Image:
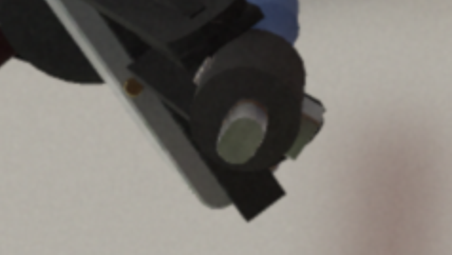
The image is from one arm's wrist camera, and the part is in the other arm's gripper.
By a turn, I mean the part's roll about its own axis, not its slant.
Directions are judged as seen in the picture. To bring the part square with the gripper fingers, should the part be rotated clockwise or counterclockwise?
clockwise
